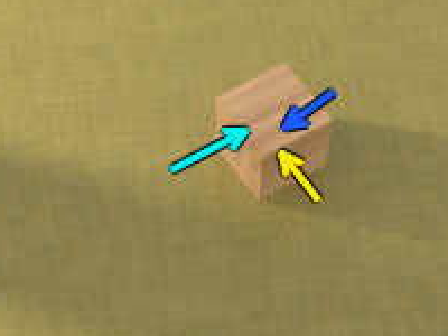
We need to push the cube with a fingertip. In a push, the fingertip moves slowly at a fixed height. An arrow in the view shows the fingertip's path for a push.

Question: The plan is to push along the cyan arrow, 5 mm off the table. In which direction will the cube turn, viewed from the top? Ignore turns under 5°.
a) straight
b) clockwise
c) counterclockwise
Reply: b

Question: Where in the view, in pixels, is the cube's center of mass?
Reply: [272, 131]
